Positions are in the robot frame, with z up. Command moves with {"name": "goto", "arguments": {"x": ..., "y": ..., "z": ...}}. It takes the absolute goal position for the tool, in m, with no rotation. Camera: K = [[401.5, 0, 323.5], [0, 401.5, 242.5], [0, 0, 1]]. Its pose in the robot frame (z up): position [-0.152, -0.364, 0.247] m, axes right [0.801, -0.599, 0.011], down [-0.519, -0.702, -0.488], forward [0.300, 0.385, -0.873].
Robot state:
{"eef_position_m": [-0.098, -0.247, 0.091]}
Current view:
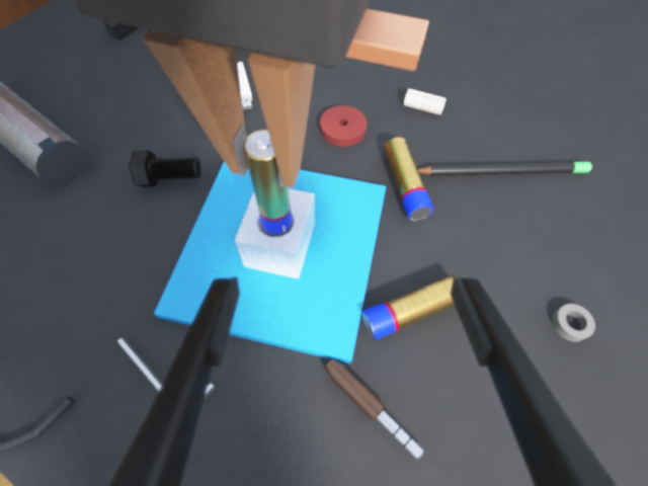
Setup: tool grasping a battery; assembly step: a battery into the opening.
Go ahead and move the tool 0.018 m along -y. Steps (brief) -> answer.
Now at [-0.098, -0.247, 0.091]
Move by [0.000, -0.018, 0.000]
x: -0.098 + 0.000 = -0.098
y: -0.247 - 0.018 = -0.265
z: 0.091 + 0.000 = 0.091
=> {"name": "goto", "arguments": {"x": -0.098, "y": -0.265, "z": 0.091}}
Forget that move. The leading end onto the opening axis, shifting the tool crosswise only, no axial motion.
{"name": "goto", "arguments": {"x": -0.098, "y": -0.246, "z": 0.091}}
